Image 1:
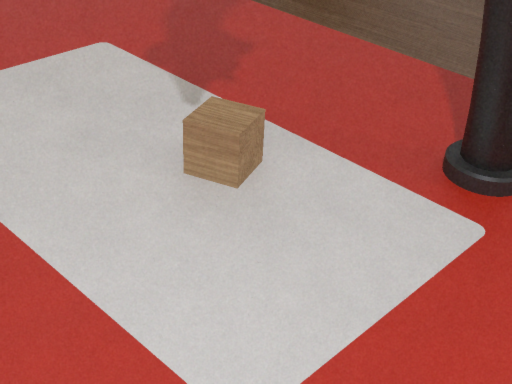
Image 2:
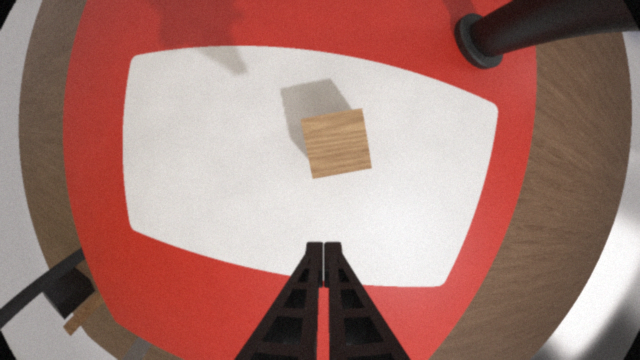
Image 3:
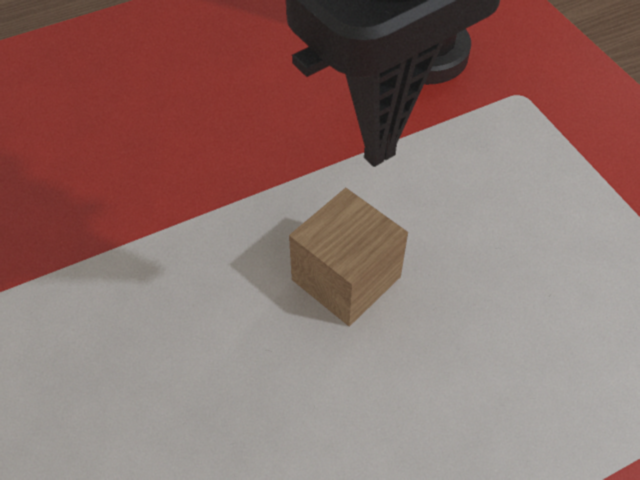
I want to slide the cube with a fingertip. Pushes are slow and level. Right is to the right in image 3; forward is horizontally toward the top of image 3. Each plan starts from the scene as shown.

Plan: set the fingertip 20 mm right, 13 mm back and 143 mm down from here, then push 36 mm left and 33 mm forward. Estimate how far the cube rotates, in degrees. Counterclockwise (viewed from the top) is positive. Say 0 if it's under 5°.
-20

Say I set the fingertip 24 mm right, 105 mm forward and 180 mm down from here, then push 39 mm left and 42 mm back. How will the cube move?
It slides, and turns counterclockwise by about 20° (seen from above).

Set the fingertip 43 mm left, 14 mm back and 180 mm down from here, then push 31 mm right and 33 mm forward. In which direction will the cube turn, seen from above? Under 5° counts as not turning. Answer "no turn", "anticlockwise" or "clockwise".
anticlockwise

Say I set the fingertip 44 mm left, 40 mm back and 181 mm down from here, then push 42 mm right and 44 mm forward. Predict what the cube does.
It slides, and turns counterclockwise by about 25° (seen from above).

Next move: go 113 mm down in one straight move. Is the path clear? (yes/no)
yes

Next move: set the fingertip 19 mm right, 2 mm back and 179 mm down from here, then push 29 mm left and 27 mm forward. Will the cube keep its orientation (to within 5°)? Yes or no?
No
